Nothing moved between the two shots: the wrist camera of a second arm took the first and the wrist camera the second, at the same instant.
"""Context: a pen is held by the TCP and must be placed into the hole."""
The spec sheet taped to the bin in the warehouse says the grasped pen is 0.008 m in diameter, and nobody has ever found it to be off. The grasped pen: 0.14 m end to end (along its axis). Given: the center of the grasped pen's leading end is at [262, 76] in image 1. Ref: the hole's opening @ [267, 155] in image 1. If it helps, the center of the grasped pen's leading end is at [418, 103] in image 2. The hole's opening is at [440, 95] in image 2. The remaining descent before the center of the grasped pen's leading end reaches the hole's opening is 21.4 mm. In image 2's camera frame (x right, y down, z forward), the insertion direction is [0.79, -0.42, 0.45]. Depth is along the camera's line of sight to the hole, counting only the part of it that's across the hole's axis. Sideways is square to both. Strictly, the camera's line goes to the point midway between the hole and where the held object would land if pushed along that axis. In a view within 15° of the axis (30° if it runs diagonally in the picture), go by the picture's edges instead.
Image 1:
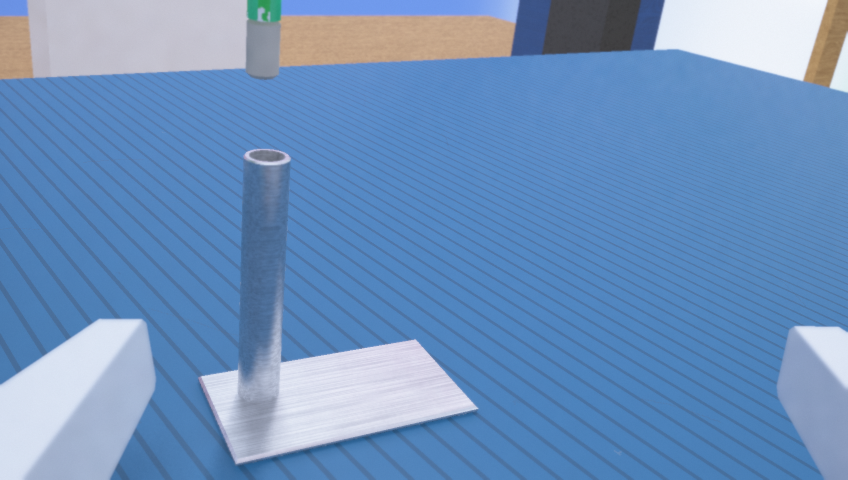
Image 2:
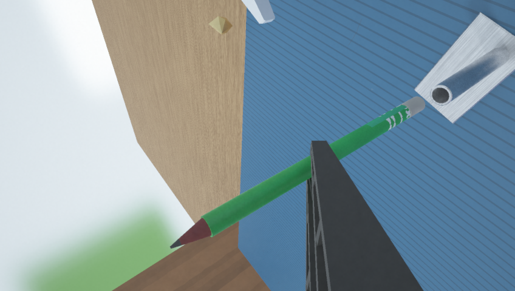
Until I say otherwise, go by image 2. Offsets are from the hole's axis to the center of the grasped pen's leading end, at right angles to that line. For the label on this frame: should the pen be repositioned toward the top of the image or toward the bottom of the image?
Bottom
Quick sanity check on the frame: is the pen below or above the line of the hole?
Above
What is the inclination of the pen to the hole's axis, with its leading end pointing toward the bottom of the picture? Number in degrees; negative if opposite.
1.9
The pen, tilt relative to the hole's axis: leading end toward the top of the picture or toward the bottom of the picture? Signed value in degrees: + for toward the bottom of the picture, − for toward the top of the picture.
1.9
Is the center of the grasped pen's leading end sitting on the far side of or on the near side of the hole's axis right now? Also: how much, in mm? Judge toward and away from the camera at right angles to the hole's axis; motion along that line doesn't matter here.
Near side, 2.3 mm
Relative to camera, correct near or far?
Far
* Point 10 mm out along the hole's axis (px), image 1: [268, 118]
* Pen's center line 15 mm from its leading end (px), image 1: [264, 14]
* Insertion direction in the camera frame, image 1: [-0.11, 0.91, 0.40]
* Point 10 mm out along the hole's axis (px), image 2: [430, 101]
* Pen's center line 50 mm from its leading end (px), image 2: [355, 139]
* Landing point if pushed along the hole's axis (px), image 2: [440, 89]
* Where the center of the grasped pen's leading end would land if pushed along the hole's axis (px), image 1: [259, 159]
